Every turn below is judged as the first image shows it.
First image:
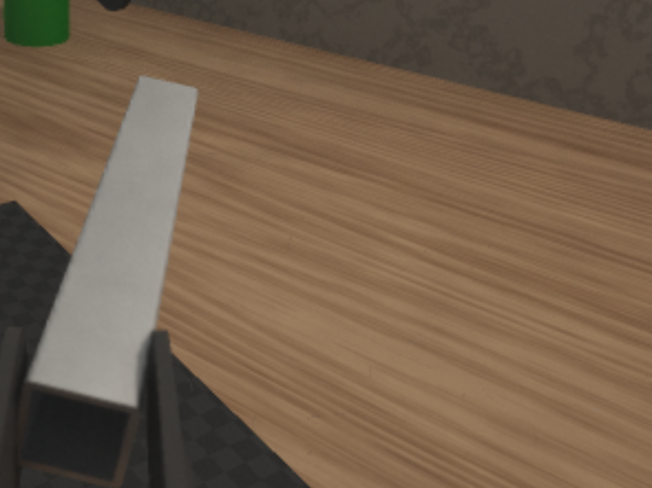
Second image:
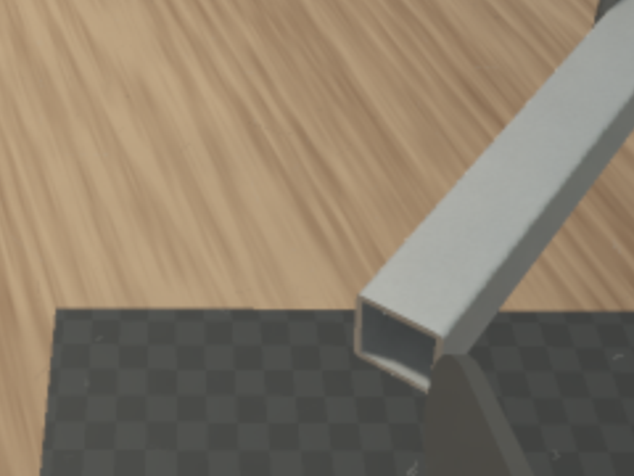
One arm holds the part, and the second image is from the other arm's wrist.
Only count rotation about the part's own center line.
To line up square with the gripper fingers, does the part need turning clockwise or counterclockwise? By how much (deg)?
counterclockwise, 9°
